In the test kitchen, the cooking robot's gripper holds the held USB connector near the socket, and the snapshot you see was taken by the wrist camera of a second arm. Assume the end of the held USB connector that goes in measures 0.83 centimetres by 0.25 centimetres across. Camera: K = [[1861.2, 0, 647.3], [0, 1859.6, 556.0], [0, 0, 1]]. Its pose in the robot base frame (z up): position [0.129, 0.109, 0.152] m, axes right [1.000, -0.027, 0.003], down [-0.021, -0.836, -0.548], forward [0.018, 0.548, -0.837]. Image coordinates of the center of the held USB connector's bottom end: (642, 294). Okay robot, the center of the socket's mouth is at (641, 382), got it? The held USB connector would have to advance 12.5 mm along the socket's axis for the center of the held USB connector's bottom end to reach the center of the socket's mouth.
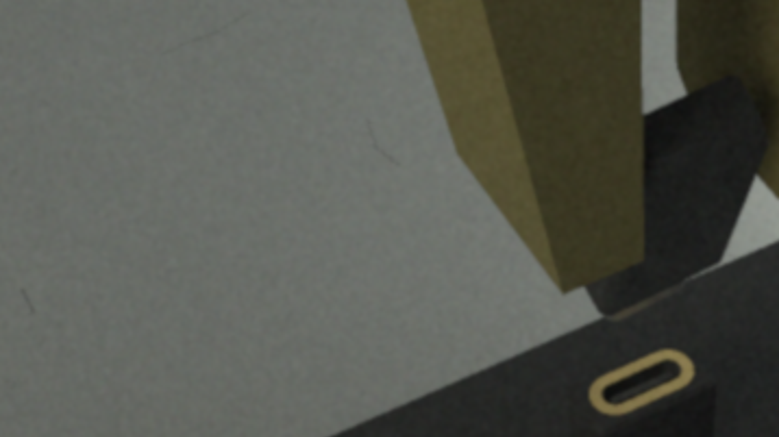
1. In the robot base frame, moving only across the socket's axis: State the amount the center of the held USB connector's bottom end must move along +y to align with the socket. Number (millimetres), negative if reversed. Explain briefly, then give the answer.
Move right ≈ 0.0 mm, along [1.00, -0.03, 0.00]
Move to the far side ≈ 0.0 mm, along [0.03, 1.00, 0.00]
y: 0.0 × -0.03 + 0.0 × 1.0 = 0.0 mm
Answer: 0.0

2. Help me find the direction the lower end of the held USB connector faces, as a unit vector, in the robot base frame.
[-0.09, 0.36, -0.93]

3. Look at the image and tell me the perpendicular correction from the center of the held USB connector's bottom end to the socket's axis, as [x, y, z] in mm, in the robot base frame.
[0.0, 0.0, 0.0]

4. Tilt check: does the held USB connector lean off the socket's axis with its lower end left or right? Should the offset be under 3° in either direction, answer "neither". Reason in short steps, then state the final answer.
Lower end at (642, 294)
30 mm back along its center line: (684, 156)
If it were straight, that would be at (642, 33)
The difference has a component of 41.6 px right
At about 13.31 px/mm, that's 41.6 / 13.31 = 3.1 mm
Its upper end leans asin(3.1 / 30) = 6° that way, so its lower end points left
Answer: left

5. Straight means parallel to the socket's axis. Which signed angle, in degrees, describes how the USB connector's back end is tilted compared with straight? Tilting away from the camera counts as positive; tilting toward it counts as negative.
-21°

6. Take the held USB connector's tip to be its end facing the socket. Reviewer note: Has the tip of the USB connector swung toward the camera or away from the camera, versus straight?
The tip has swung 21° away from the camera.

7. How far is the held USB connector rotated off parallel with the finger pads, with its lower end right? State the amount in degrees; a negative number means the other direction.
5

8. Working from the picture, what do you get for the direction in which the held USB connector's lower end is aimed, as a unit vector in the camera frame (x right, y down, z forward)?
[-0.11, 0.21, 0.97]

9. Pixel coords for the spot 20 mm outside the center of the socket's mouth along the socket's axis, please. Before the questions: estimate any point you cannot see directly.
(641, 237)

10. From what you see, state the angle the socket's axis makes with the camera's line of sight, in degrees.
39

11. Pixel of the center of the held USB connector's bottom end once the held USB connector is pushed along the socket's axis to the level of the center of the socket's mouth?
(642, 382)

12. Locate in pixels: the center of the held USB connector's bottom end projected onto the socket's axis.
(641, 294)

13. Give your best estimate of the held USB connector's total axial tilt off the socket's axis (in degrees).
22
